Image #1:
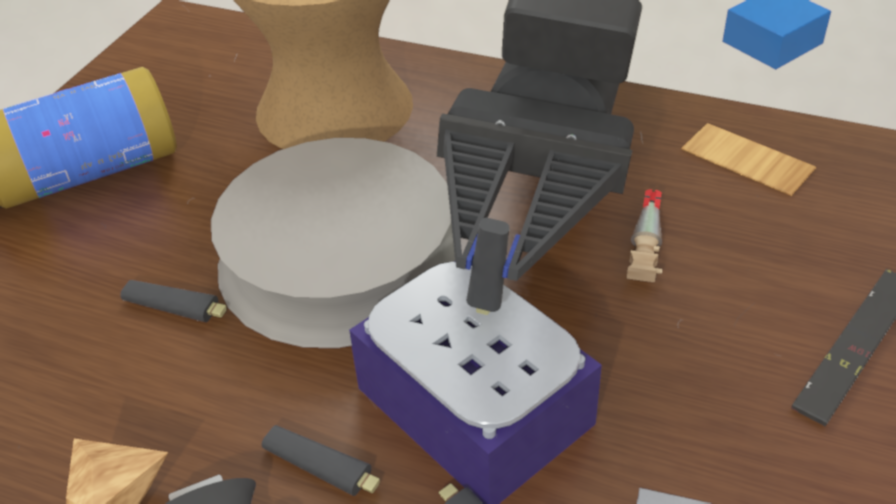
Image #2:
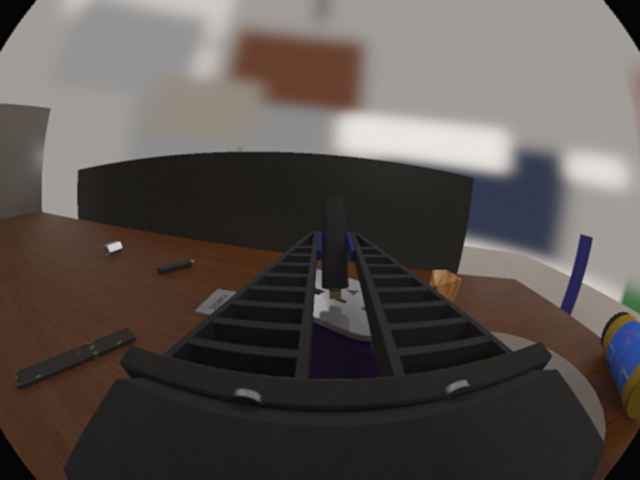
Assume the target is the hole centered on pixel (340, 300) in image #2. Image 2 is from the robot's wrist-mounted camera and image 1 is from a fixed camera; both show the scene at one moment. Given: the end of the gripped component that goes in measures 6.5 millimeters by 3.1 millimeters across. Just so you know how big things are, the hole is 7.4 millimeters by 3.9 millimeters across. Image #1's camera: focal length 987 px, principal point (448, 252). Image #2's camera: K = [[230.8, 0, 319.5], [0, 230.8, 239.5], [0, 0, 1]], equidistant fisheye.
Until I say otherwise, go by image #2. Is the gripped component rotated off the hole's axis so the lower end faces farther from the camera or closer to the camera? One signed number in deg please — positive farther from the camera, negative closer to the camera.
-4.2
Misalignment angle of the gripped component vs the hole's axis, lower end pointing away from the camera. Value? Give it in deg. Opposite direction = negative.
-4.2
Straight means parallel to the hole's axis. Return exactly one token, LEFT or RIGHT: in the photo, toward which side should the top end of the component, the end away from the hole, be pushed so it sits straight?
RIGHT
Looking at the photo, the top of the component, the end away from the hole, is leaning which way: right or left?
left
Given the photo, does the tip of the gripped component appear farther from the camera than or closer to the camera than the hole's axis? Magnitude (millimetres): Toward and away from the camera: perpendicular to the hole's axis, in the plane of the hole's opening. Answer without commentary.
Closer, 4.8 mm
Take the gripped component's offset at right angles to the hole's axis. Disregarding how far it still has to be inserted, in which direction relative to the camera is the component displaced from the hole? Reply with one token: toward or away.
toward
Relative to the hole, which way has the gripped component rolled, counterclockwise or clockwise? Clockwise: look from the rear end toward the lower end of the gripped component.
Counterclockwise
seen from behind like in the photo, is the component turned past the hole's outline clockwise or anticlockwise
anticlockwise
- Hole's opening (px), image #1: (471, 322)
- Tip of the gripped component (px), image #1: (482, 311)
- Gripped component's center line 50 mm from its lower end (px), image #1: (493, 234)
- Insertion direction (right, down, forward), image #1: [0.04, 0.72, 0.69]
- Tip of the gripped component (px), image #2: (335, 298)
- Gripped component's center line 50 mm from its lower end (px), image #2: (333, 206)
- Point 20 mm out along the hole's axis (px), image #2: (345, 267)
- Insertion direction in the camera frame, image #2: [-0.10, 0.97, 0.21]
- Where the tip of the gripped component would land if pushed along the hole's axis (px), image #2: (334, 303)
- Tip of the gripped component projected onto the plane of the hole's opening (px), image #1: (482, 316)
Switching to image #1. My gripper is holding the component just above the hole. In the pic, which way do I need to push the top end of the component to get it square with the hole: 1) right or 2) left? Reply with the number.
2
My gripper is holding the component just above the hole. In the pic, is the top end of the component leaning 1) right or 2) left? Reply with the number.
1
